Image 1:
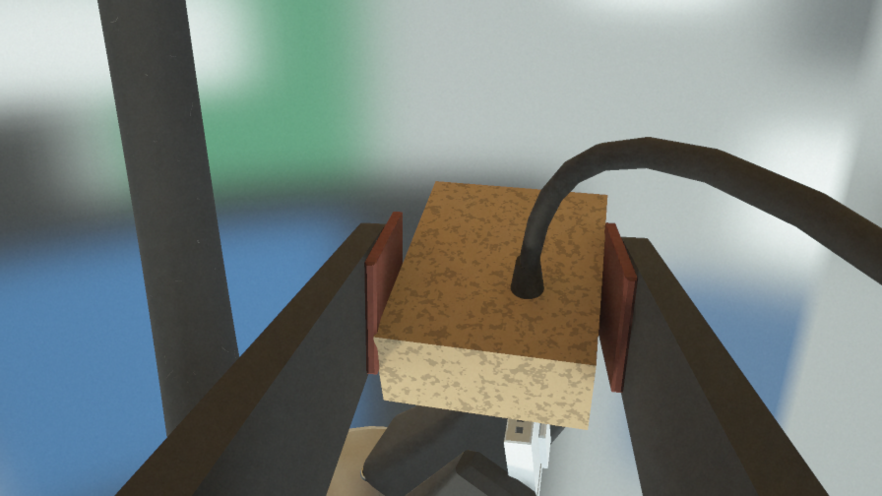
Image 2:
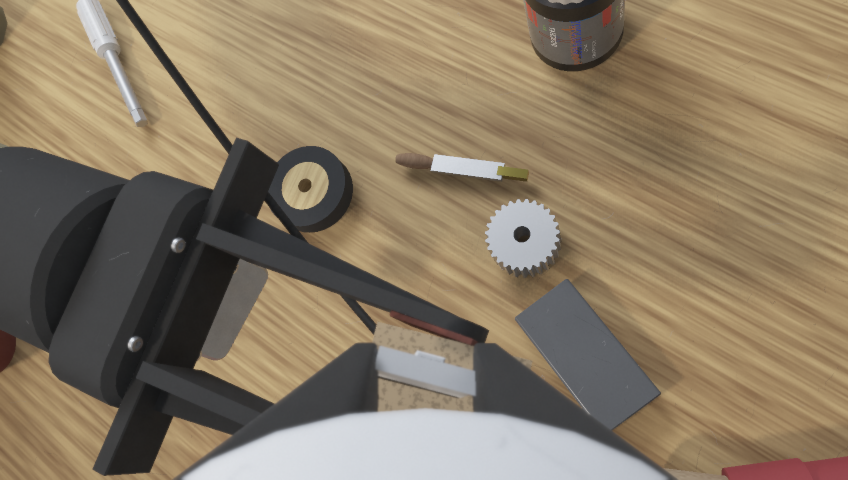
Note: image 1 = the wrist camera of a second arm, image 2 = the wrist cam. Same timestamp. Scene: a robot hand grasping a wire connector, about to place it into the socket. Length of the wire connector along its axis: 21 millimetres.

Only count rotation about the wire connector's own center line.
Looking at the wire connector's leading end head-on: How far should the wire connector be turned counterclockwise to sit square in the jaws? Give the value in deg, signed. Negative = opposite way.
-14
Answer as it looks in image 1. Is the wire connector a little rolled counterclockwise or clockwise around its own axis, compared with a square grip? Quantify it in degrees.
14 deg counterclockwise
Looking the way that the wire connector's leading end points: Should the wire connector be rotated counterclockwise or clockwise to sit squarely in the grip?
Counterclockwise
